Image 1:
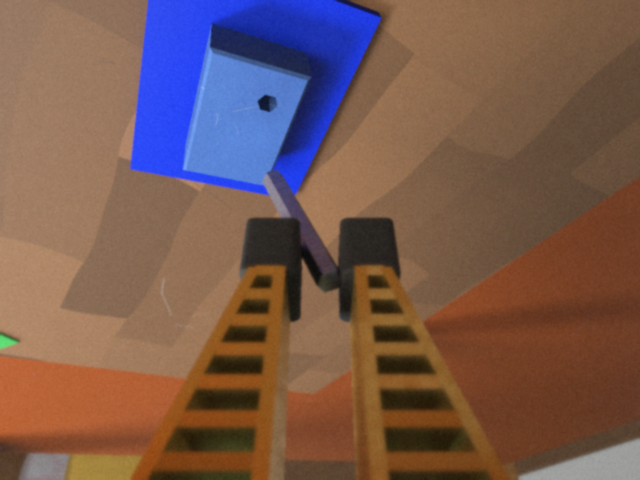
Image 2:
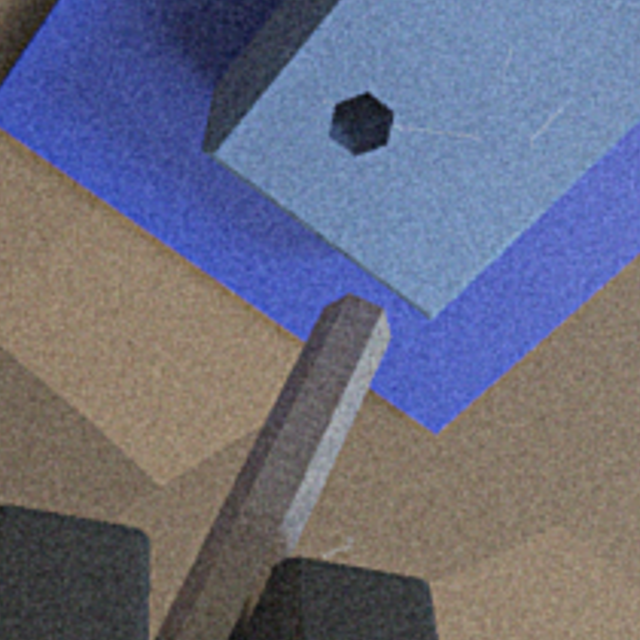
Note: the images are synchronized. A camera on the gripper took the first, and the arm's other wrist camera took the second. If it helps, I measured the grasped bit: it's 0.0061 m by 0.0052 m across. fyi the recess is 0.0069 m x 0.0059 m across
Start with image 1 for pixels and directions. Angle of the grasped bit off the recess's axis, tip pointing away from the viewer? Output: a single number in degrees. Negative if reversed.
14
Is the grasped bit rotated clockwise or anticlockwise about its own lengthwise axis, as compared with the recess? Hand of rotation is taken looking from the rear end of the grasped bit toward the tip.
anticlockwise
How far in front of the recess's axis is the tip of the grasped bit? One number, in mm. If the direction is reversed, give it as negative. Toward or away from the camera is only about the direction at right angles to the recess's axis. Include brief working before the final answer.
Image 1: tip at (272, 178), recess at (267, 103)
Image 2: tip at (358, 319), recess at (361, 124)
Let g be the gap along the axis, d the offset away from image 1's camera, and s the offset to the right in image 1
s ≈ -0.2 mm
In image 1 it looks 19.7 mm out along the axis: 0.57 g + 0.82 d = 19.7
In image 2 it looks 15.0 mm out along the axis: 0.43 g - 0.85 d - 0.3 s = 15.0
Solving: g = 34.6 mm, d = -0.1 mm
=> 0.1
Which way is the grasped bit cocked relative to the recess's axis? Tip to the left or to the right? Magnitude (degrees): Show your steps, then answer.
Tip at (272, 178)
30 mm back along its center line: (307, 241)
If it were straight, that would be at (279, 267)
The difference has a component of 30.0 px to the right
At about 4.35 px/mm, that's 30.0 / 4.35 = 6.9 mm
Its rear end leans asin(6.9 / 30) = 13° that way, so its tip points to the left
=> 13 degrees left
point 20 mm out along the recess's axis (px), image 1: (270, 143)
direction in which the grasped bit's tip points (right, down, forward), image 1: [-0.34, -0.57, 0.74]
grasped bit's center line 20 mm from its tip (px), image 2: (274, 493)
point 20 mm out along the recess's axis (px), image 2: (359, 226)
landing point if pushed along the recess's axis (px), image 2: (362, 126)
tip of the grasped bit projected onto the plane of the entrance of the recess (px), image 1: (267, 103)
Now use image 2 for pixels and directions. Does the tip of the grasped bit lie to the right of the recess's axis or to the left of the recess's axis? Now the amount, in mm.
0.1 mm right
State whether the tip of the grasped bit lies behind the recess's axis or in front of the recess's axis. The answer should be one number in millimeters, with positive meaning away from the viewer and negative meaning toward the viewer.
0.2
